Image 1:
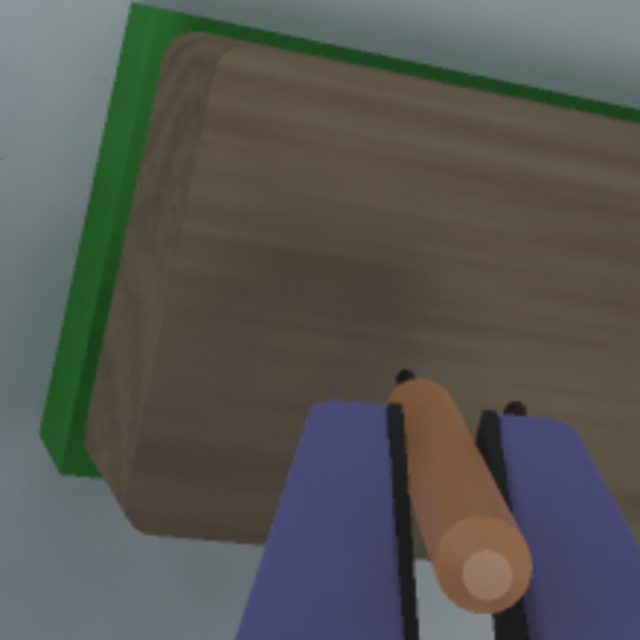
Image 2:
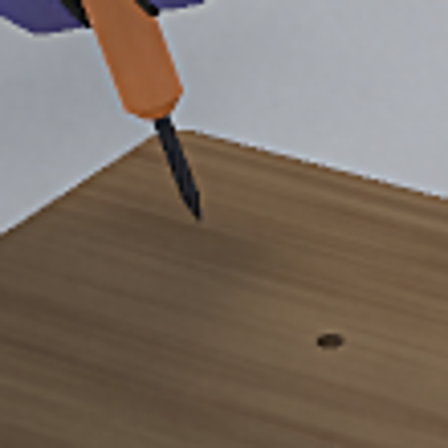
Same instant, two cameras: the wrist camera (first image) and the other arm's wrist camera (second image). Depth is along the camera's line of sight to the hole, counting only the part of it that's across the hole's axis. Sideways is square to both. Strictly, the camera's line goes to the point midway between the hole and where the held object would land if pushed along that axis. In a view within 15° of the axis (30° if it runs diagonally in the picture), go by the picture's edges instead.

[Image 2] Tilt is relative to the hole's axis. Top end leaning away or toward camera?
away

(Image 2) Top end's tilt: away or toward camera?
away

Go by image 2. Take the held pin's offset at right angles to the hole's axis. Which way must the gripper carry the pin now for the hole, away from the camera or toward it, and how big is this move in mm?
Toward the camera, 15.5 mm.

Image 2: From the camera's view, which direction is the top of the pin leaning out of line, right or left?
Left

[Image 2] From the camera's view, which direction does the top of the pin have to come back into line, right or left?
Right

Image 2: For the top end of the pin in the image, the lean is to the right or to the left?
left

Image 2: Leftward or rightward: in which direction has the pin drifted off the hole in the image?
Leftward

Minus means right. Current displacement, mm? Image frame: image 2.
14.3 mm
